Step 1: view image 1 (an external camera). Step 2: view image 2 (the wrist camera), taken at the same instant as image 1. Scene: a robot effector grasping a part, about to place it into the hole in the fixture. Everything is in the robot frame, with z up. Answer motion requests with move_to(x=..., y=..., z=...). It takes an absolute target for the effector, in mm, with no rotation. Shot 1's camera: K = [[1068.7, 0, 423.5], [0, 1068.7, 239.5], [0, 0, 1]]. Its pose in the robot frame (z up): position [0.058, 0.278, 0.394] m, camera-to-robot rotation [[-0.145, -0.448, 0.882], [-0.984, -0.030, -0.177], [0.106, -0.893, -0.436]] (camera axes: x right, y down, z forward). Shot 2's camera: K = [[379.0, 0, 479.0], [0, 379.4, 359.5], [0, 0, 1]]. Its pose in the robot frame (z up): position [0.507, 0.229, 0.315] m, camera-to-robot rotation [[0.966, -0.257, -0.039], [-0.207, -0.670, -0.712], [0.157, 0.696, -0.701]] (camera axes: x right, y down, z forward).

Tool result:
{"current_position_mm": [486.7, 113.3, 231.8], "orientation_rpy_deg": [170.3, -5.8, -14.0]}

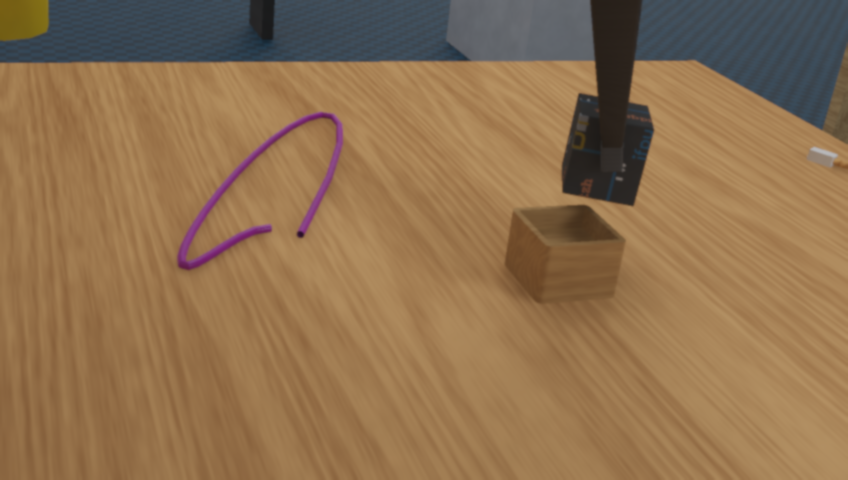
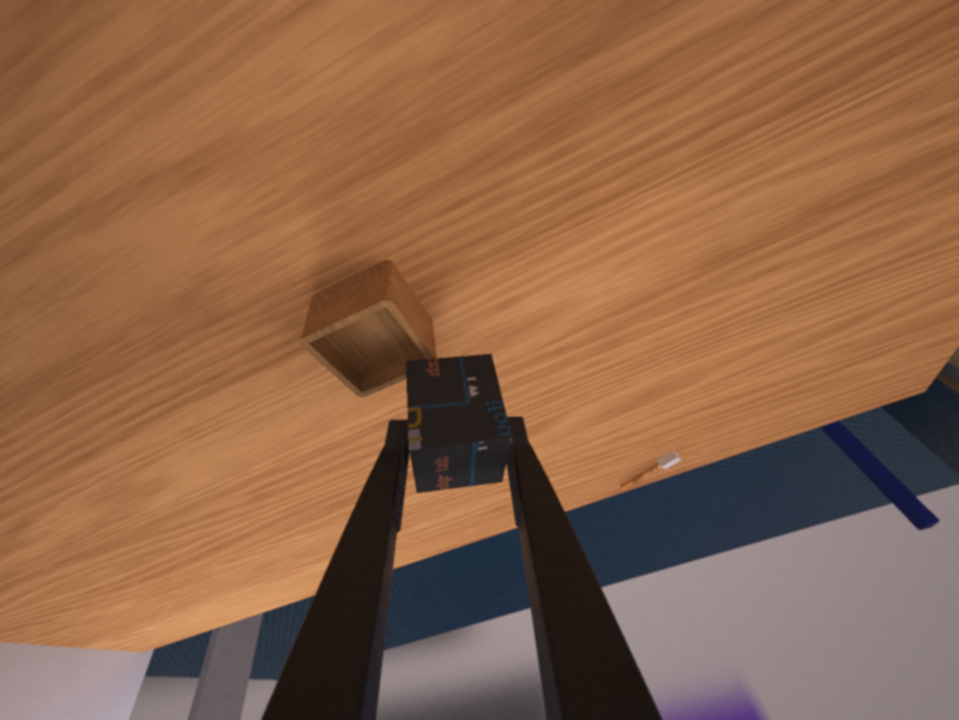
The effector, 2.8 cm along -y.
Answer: move_to(x=486.7, y=85.3, z=231.8)
